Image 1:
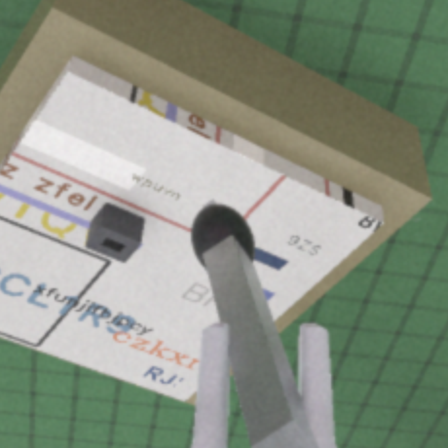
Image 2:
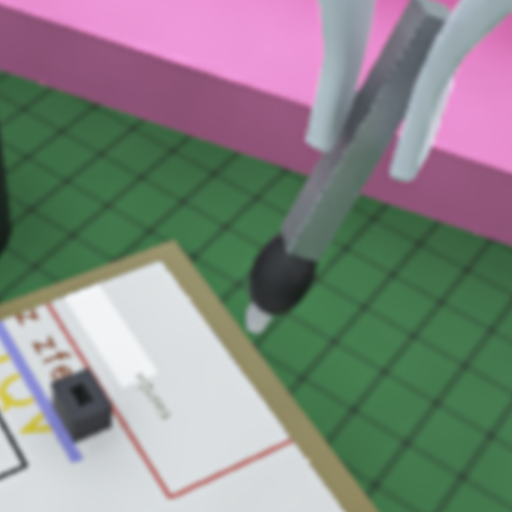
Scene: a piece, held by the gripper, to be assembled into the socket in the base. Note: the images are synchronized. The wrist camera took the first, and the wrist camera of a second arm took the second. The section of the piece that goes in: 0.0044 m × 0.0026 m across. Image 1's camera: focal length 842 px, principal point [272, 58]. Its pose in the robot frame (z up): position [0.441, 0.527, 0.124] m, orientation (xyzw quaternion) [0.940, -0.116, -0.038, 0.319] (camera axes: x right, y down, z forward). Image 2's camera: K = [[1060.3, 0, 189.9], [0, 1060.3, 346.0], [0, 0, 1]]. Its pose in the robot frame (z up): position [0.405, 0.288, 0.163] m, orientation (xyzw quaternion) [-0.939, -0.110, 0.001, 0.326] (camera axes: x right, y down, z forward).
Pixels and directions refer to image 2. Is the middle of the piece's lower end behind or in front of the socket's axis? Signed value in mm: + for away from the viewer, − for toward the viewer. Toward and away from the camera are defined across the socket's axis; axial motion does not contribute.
11.6

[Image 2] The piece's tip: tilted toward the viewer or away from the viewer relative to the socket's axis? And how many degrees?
Toward, 14°

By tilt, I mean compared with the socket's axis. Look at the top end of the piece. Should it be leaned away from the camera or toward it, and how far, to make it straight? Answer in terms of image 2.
Toward the camera, 14 degrees

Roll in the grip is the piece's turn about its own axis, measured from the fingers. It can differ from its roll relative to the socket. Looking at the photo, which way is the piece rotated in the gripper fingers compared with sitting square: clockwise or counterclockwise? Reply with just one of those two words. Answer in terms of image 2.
counterclockwise

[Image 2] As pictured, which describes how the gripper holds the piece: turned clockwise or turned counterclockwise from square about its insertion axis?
It's held turned counterclockwise from square.

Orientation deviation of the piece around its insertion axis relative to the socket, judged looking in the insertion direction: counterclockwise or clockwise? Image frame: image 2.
clockwise

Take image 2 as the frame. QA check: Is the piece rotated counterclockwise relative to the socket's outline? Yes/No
No
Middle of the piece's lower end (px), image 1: [213, 208]
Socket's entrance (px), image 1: [113, 245]
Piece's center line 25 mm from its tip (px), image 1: [234, 278]
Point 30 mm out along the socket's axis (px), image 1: [89, 370]
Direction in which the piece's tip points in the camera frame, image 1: [-0.21, -0.29, 0.93]
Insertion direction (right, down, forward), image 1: [0.00, -0.61, 0.79]
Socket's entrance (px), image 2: [81, 394]
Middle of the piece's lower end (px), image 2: [251, 325]
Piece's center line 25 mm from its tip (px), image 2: [314, 218]
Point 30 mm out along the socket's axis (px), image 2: [79, 286]
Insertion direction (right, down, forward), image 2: [-0.07, 0.61, 0.79]
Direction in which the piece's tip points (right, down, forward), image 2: [-0.39, 0.72, 0.58]
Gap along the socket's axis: 9.7 mm
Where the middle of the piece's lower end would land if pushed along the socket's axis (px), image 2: [246, 357]
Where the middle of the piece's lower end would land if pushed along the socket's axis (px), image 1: [215, 172]

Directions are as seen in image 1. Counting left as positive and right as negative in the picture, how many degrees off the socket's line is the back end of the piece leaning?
-8°

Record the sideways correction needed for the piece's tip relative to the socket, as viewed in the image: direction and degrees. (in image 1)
Right, 8°
